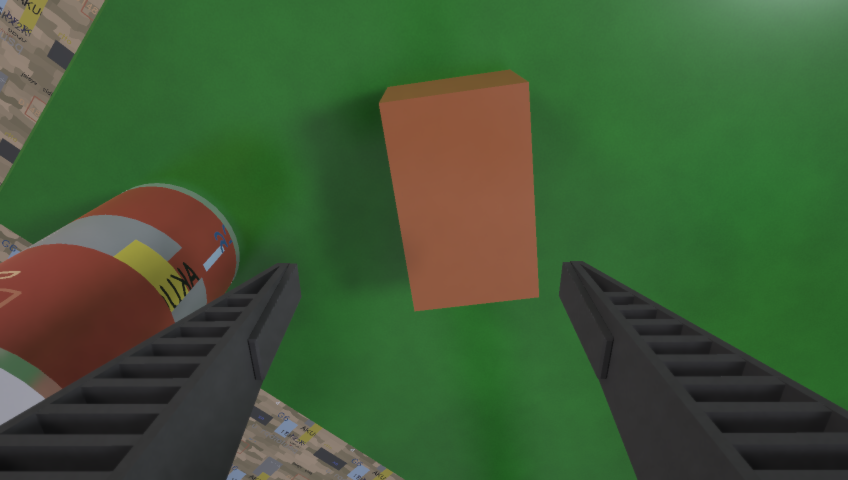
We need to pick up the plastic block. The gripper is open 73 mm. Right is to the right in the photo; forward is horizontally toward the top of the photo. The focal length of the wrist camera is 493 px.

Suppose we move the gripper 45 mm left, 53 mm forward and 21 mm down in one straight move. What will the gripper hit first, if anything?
Nothing

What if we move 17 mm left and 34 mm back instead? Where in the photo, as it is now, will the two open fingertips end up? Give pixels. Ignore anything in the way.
(255, 375) and (491, 374)

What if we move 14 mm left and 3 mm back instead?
(251, 288) and (509, 287)
